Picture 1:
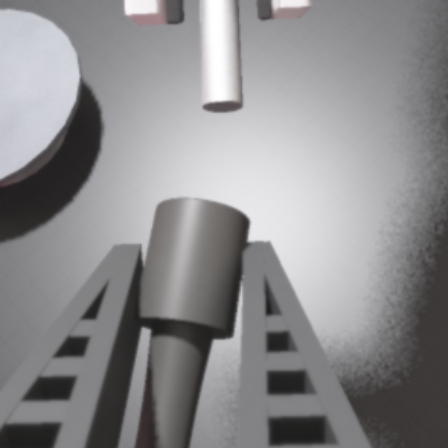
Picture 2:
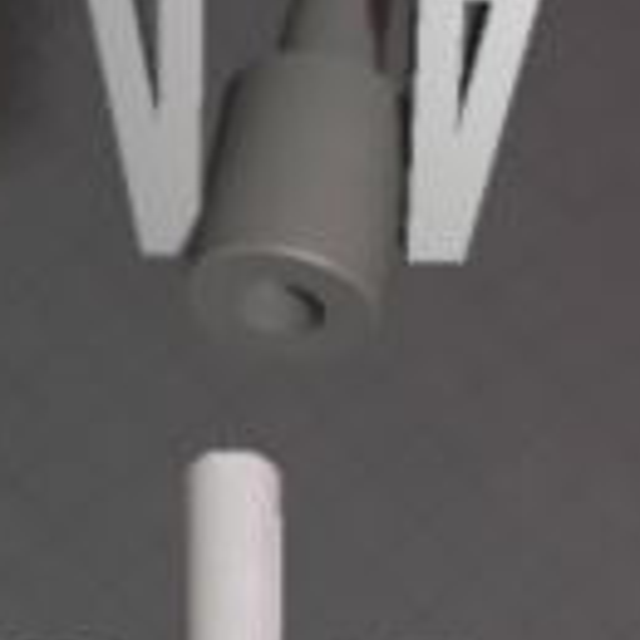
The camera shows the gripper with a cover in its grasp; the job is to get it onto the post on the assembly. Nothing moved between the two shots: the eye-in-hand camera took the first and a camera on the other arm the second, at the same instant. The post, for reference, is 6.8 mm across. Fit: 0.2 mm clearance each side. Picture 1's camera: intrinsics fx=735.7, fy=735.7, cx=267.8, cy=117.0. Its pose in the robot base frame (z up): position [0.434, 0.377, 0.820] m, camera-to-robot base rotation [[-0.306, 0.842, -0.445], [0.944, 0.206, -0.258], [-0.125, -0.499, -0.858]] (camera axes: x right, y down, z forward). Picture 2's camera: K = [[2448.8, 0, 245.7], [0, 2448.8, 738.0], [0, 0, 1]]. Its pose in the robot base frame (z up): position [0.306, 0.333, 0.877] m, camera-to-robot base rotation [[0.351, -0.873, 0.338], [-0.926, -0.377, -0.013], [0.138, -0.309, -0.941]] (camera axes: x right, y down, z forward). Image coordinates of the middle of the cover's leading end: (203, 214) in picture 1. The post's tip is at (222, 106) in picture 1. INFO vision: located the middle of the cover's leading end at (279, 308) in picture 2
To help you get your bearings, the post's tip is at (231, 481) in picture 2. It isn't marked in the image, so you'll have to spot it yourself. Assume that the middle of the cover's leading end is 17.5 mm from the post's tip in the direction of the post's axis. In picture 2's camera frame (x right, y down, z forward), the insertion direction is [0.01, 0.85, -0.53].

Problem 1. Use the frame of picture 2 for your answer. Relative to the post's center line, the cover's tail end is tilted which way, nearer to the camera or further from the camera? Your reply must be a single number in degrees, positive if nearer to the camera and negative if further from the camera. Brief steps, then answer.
Leading end at (279, 308)
20 mm back along its center line: (322, 95)
If it were straight, that would be at (275, 119)
The difference has a component of 28.4 px nearer to the camera
At about 9.38 px/mm, that's 28.4 / 9.38 = 3.0 mm
Its tail end leans asin(3.0 / 20) = 9° that way, so its leading end points further from the camera
Final answer: 9
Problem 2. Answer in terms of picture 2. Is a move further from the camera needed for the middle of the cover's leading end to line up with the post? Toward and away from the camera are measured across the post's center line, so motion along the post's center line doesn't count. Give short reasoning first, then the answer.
Picture 2: leading end at (279, 308), post at (231, 481)
Picture 1: leading end at (203, 214), post at (222, 106)
Let g be the gap along the axis, d the offset away from picture 2's camera, and s the offset to the right in picture 2
s ≈ 3.7 mm
In picture 2 it looks 13.0 mm out along the axis: 0.79 g - 0.61 d + 0.01 s = 13.0
In picture 1 it looks 17.1 mm out along the axis: 0.95 g + 0.31 d = 17.1
Solving: g = 17.5 mm, d = 1.4 mm
Final answer: no
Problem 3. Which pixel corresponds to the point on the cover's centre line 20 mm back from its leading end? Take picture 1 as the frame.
(181, 341)
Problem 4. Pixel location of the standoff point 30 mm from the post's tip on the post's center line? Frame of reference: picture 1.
(229, 292)
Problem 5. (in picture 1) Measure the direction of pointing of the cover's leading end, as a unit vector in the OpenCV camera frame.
[0.13, -0.89, 0.43]
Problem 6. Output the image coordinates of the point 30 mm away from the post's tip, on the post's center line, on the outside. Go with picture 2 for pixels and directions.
(230, 176)
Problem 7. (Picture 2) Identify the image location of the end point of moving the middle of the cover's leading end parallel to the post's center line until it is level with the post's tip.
(282, 492)
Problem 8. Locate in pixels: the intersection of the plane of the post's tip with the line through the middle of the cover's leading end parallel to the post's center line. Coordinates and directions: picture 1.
(200, 109)
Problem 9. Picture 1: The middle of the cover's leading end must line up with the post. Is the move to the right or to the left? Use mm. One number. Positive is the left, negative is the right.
-3.6
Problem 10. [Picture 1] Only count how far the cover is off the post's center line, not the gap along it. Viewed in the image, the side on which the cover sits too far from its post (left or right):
Left
